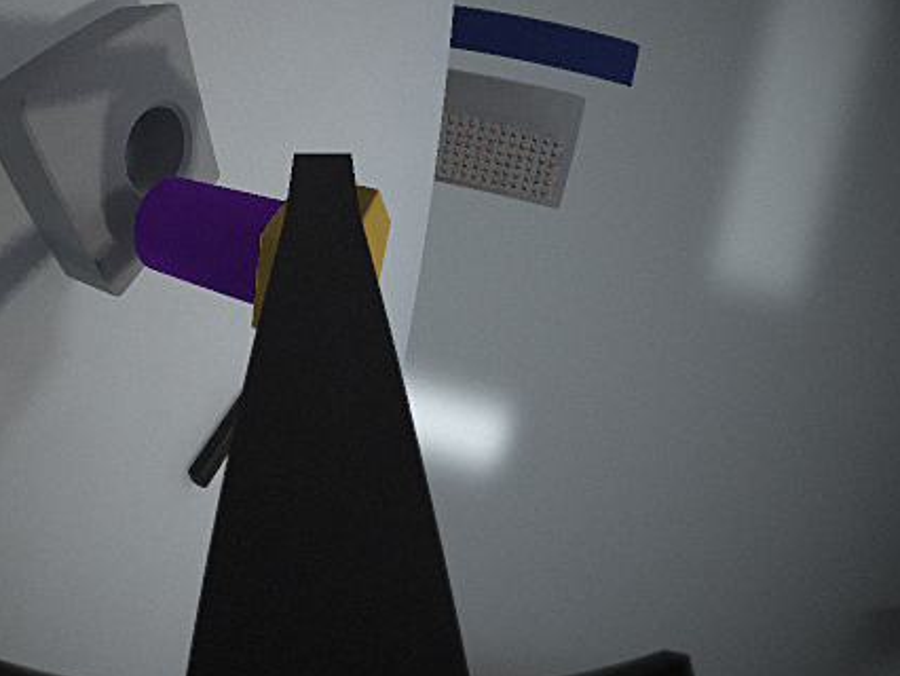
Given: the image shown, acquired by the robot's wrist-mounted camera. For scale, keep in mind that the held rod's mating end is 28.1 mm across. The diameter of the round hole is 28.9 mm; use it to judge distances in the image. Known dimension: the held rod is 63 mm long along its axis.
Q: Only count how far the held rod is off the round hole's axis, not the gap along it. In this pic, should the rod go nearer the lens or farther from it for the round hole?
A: Farther
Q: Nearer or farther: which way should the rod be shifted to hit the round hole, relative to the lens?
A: Farther
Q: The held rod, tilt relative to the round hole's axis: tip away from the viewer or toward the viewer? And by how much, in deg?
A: Toward, 0.6°
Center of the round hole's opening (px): (161, 151)
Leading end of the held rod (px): (161, 221)
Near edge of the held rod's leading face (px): (135, 219)
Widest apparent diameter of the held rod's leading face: 82 px
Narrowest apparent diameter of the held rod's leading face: 49 px
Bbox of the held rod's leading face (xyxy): [133, 181, 186, 261]
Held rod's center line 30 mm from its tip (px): (247, 246)
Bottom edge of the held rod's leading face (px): (153, 261)
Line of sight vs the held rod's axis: 52.2°
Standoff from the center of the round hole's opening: 12 mm
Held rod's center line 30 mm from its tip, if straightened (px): (247, 245)
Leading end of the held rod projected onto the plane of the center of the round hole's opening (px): (133, 214)
